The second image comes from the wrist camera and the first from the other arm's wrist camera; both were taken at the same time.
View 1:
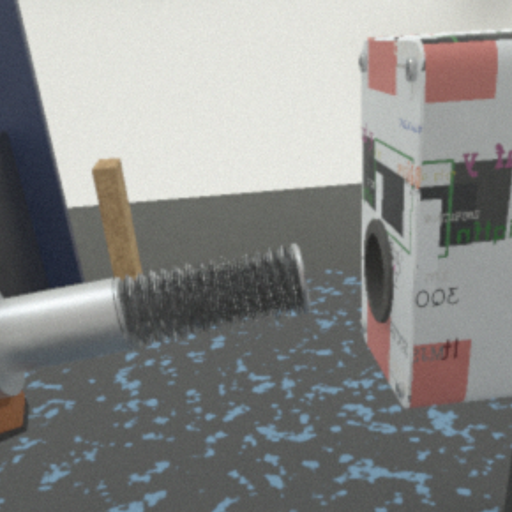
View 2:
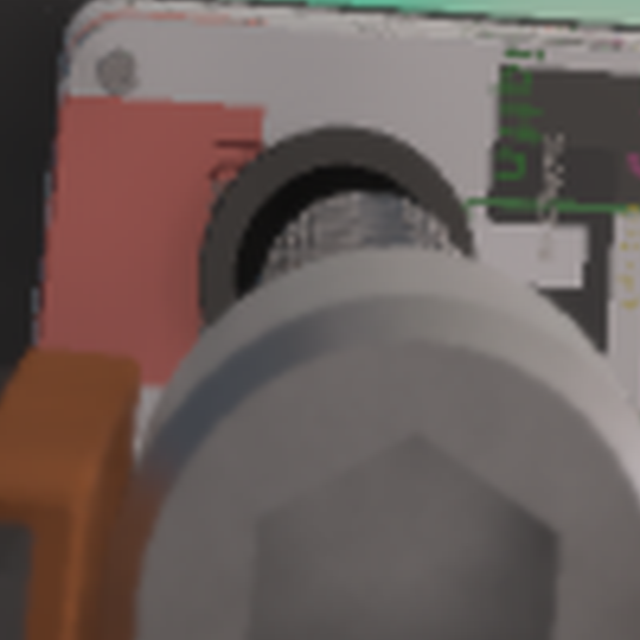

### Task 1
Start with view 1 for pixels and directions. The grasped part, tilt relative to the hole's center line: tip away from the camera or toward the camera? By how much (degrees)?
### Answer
toward, 1 degree
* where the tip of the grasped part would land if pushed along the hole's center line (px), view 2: (339, 270)

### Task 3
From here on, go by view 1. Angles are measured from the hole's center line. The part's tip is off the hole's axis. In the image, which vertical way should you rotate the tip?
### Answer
Down
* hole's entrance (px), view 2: (339, 272)

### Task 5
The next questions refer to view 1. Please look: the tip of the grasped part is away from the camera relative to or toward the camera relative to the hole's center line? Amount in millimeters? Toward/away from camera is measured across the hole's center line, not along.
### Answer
away, 0.2 mm
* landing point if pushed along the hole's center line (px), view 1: (374, 271)
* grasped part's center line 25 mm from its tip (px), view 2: (368, 349)
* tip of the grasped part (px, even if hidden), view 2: (362, 301)
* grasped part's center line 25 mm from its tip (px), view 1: (212, 296)
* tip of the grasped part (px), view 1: (302, 278)
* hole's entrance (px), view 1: (374, 272)
